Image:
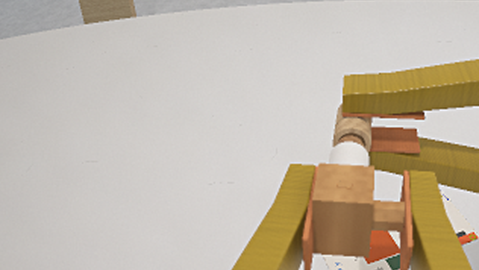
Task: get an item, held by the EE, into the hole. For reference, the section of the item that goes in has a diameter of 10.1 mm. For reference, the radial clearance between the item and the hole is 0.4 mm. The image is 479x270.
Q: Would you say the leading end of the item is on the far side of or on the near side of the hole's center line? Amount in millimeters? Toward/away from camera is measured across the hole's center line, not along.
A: 6.0 mm to the near side
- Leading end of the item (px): (350, 146)
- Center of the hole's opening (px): (351, 144)
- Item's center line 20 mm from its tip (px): (346, 181)
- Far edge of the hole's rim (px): (350, 155)
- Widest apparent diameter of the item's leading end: 26 px
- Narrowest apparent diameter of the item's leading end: 22 px
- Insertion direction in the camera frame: [0.07, -0.60, 0.80]
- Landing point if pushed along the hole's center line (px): (351, 131)
